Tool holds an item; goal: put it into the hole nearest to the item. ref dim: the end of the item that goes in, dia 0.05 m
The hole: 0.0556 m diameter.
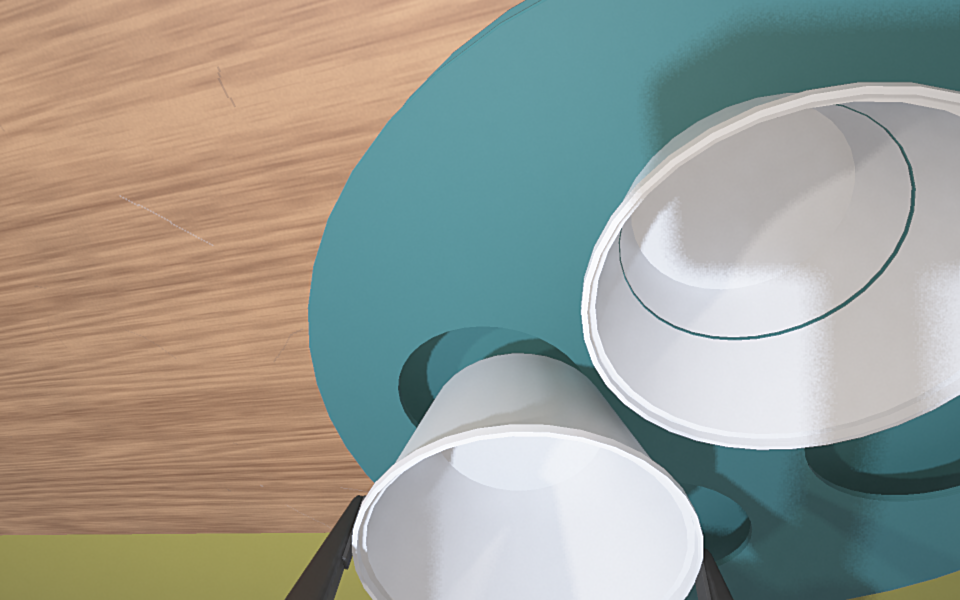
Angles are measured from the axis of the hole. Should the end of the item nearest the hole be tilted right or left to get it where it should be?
right

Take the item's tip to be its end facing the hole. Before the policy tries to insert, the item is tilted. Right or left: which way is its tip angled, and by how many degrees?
Left, 5.2 degrees

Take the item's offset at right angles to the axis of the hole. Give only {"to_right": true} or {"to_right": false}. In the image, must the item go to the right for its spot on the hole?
{"to_right": false}

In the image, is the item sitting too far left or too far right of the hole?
Right

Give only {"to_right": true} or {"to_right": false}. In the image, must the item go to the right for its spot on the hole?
{"to_right": false}

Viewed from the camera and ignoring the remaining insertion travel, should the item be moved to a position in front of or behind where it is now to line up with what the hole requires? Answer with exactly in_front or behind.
in_front

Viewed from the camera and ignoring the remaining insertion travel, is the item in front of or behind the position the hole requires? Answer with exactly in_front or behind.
behind

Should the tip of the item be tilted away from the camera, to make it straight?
No

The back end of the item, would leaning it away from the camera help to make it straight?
Yes

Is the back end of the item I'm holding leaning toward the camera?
Yes.
